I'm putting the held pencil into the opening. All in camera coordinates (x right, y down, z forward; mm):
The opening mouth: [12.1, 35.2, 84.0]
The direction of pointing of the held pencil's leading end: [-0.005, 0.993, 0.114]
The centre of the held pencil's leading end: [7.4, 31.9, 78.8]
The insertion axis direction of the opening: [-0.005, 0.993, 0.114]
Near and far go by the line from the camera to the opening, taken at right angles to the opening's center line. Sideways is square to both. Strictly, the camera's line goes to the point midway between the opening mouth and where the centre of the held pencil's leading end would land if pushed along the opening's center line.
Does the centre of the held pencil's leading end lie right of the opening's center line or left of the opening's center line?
Left

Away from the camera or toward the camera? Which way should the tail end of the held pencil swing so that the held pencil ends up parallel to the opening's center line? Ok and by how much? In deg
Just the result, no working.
0°

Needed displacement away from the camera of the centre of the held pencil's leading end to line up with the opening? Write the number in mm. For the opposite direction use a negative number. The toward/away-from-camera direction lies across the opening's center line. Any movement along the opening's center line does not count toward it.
5.4
